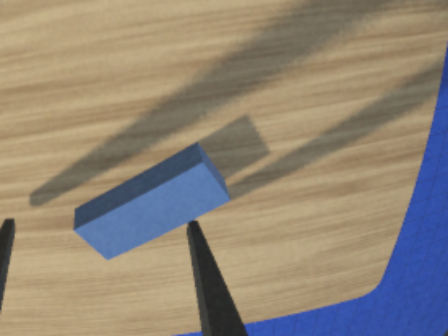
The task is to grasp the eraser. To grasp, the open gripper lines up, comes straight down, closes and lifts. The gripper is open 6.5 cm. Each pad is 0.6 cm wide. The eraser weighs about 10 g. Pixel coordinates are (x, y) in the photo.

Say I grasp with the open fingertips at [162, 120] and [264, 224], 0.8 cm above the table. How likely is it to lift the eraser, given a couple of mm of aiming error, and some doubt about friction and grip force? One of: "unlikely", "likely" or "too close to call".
too close to call
